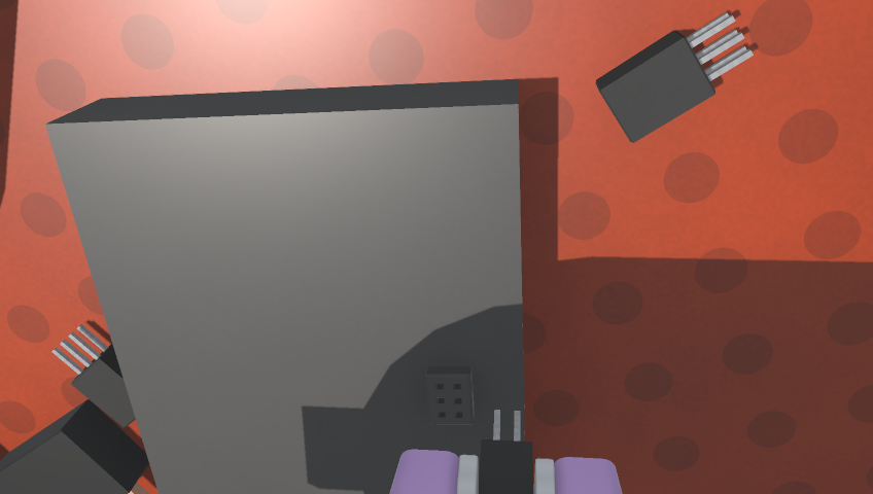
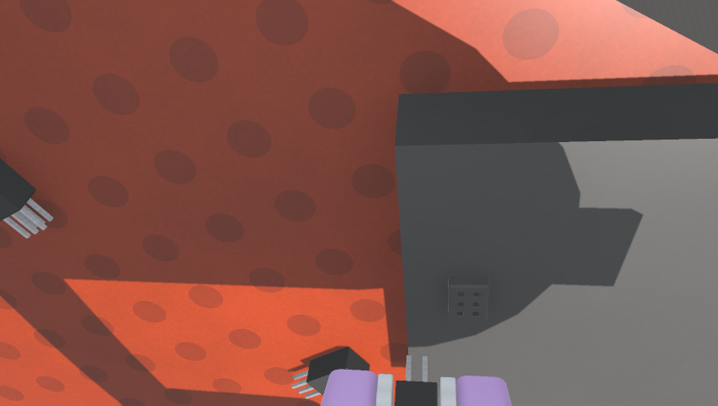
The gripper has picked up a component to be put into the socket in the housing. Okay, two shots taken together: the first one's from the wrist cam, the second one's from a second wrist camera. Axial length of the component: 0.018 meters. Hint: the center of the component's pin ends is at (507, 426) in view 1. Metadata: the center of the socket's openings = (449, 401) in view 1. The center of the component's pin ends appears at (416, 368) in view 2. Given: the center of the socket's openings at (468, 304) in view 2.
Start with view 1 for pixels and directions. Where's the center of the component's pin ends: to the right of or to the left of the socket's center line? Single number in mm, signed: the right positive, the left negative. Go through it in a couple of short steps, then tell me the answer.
Leading end at (507, 426), socket at (449, 401)
Gap along the axis ≈ 10.1 mm
Pushed straight in, it lands at (507, 379)
Its miss has a component of 56.5 px to the right
Scale that way ≈ 6.95 px/mm
Offset = 56.5 / 6.95 = 8.1 mm
Answer: 8.1

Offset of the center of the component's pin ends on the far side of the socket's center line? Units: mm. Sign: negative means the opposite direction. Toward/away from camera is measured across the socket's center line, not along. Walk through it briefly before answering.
View 1: leading end at (507, 426), socket at (449, 401)
View 2: leading end at (416, 368), socket at (468, 304)
Let g be the gap along the axis, d the offset away from view 1's camera, and s the offset to the right in view 1
s ≈ 8.1 mm
In view 1 it looks 2.0 mm out along the axis: 0.61 g + 0.79 d - 0.05 s = 2.0
In view 2 it looks 9.9 mm out along the axis: 0.77 g - 0.63 d - 0.11 s = 9.9
Solving: g = 10.1 mm, d = -4.8 mm
Answer: -4.8

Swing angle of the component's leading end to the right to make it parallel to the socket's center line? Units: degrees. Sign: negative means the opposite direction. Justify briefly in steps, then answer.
Leading end at (507, 426)
10 mm back along its center line: (505, 490)
If it were straight, that would be at (506, 482)
The difference has a component of 0.5 px to the right
At about 8.57 px/mm, that's 0.5 / 8.57 = 0.1 mm
Its back end leans asin(0.1 / 10) = 1° that way, so its leading end points to the left
Answer: 1

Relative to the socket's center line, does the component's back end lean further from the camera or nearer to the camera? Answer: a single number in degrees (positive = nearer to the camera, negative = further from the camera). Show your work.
If it were straight, the component would be seen about 39° from end-on
It's seen about 47° from end-on
Its back end leans 47 - 39 = 8° further from the camera, so its leading end points nearer to the camera
Answer: -8
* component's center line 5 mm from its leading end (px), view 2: (416, 393)
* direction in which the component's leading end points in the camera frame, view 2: [0.10, -0.54, 0.83]
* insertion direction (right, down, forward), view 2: [0.09, -0.65, 0.76]
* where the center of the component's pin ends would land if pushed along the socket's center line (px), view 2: (417, 318)
